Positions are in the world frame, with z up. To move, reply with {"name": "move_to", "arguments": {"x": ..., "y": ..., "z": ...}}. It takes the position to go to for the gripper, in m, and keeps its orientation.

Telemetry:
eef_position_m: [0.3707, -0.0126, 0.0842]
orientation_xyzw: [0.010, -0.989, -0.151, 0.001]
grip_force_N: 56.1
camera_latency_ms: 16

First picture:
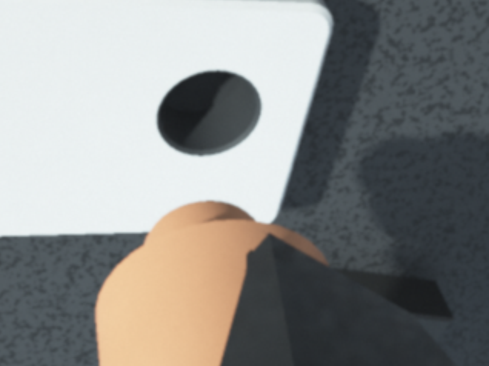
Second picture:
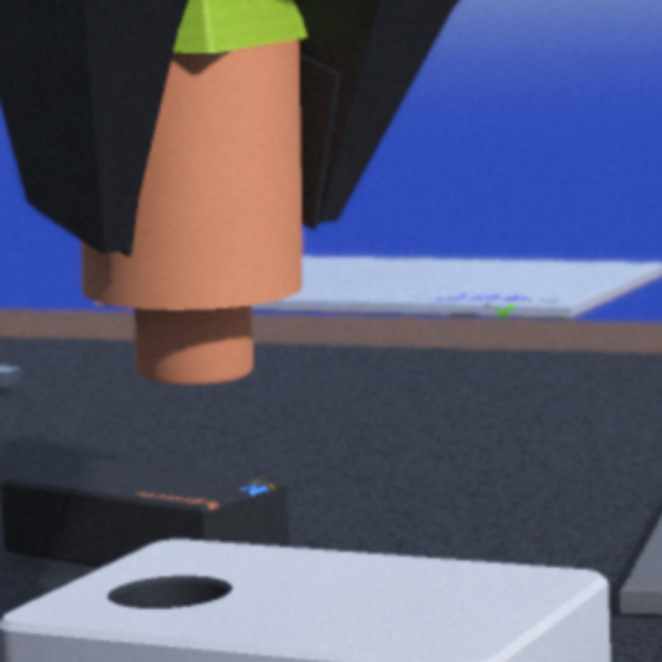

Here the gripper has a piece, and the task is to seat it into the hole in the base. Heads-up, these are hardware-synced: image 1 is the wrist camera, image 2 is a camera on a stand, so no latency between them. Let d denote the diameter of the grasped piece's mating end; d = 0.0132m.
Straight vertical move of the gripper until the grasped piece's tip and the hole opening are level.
{"name": "move_to", "arguments": {"x": 0.3707, "y": -0.0126, "z": 0.0574}}
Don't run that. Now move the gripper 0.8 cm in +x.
{"name": "move_to", "arguments": {"x": 0.3787, "y": -0.0126, "z": 0.0842}}
